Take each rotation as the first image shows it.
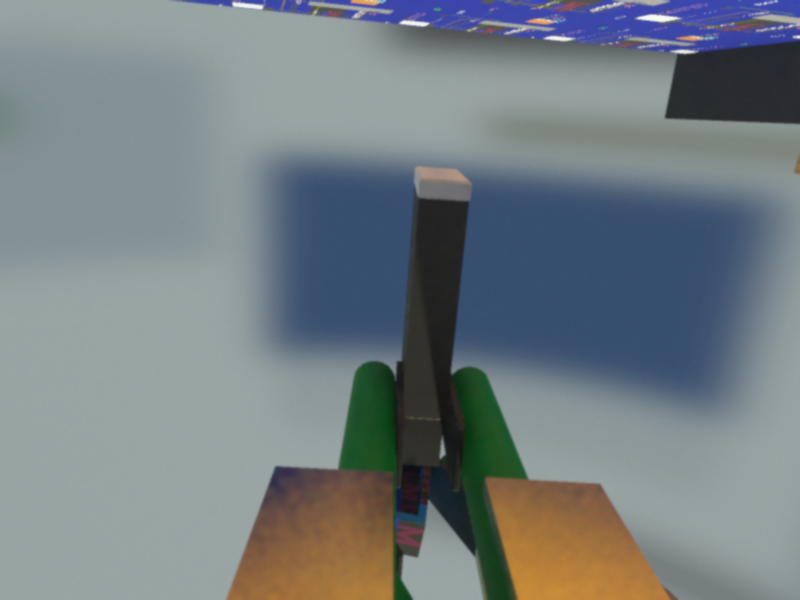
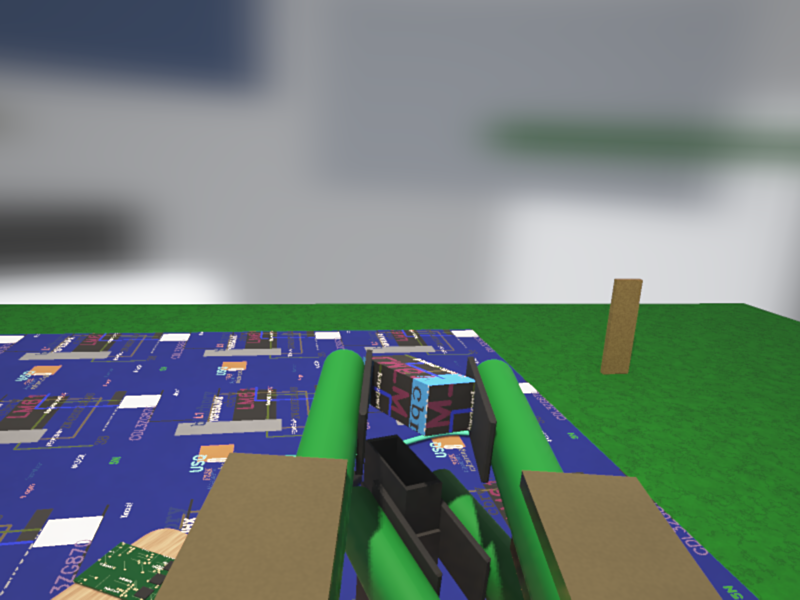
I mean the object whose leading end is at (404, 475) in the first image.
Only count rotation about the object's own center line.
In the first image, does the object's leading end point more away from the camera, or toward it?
Toward

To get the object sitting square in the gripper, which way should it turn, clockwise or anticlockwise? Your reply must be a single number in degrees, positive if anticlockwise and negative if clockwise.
31
